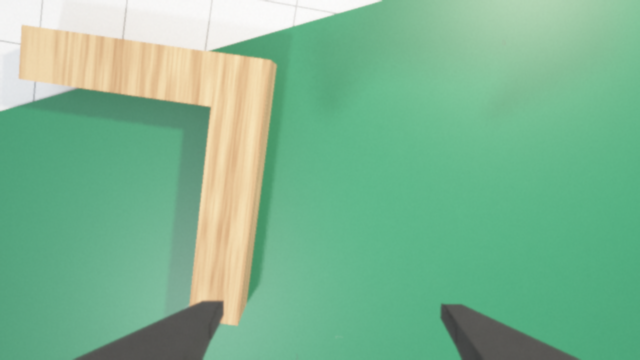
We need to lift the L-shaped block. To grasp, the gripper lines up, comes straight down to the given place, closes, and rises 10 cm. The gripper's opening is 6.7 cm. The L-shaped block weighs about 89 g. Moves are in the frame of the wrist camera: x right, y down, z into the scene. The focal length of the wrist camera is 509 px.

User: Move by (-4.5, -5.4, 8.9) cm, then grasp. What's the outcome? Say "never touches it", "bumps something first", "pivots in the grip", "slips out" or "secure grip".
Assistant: secure grip

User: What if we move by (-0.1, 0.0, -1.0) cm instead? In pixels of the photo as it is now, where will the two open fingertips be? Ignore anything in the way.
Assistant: (214, 315) and (444, 319)

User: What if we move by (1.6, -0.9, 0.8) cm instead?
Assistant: (276, 273) and (482, 276)

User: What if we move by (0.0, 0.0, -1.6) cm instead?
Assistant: (213, 321) and (454, 325)
